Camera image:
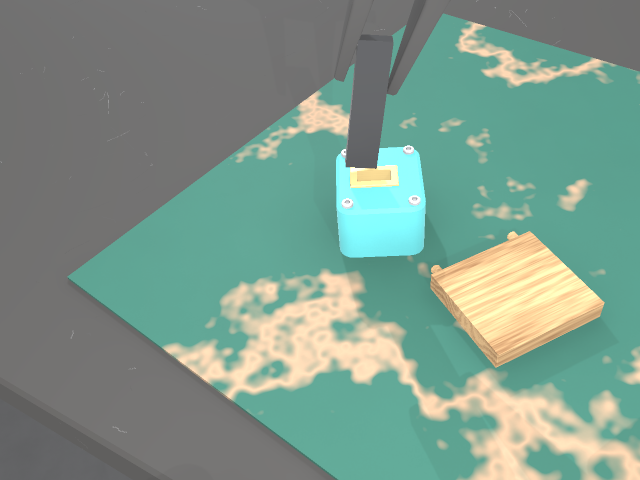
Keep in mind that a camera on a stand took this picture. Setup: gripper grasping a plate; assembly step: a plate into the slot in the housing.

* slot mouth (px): [374, 175]
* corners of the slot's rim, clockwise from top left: [356, 171], [390, 169], [391, 179], [357, 181]
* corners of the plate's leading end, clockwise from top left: [345, 160], [375, 161], [376, 169], [345, 167]
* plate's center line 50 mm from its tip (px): [371, 72]
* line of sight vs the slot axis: 50°
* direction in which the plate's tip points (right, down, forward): [-0.06, 0.77, 0.64]
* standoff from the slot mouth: 3.0 mm
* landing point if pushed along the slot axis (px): [360, 169]
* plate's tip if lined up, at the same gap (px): [373, 170]
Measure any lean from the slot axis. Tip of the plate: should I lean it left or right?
Right.
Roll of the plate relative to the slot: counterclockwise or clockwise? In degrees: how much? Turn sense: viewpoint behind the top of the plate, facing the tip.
counterclockwise, 1°
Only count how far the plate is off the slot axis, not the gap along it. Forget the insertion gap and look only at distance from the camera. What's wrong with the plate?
Too far from the camera.
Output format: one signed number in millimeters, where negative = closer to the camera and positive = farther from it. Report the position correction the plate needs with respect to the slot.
-5.2
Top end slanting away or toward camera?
away
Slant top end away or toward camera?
toward
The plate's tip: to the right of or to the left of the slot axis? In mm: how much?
left, 6.4 mm
